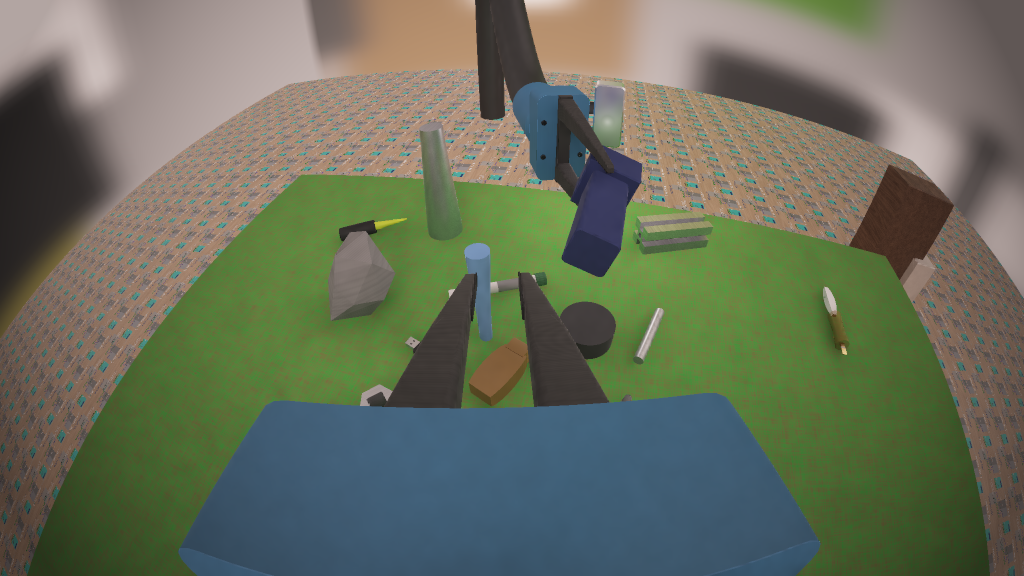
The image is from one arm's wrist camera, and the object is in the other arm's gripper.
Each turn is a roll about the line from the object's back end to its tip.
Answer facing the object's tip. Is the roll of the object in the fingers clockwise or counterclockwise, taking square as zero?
clockwise
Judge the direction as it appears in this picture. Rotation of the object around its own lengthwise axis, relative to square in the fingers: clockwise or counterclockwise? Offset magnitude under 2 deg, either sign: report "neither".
clockwise
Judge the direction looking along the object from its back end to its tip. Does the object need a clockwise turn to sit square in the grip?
yes
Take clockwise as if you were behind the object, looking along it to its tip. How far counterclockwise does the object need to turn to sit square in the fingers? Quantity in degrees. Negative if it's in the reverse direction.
-17
